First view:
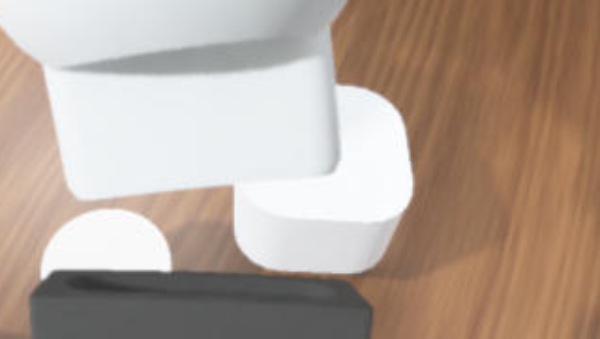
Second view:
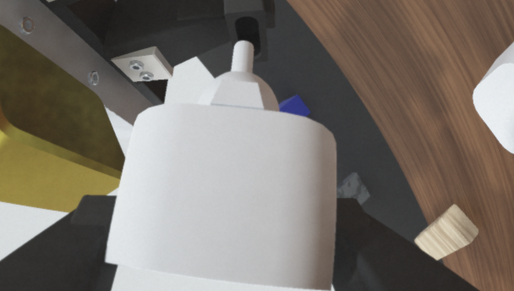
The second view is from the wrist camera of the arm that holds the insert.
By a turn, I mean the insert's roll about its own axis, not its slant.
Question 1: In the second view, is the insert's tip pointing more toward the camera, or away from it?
away

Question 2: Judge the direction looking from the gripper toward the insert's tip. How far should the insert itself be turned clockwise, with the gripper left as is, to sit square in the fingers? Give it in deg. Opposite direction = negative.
+5

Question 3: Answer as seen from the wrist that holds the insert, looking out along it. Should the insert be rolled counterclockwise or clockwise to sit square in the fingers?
clockwise
